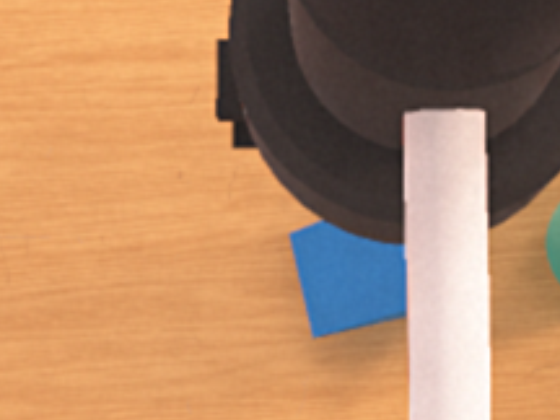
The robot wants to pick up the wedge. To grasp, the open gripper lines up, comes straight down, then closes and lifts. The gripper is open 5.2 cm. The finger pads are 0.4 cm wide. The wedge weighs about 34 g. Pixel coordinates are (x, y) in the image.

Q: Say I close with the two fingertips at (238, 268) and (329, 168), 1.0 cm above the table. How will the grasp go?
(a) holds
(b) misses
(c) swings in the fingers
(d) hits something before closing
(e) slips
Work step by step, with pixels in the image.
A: Way in: clear.
Between the pads: nothing. They close 0.6 cm to the side of it.
Answer: b
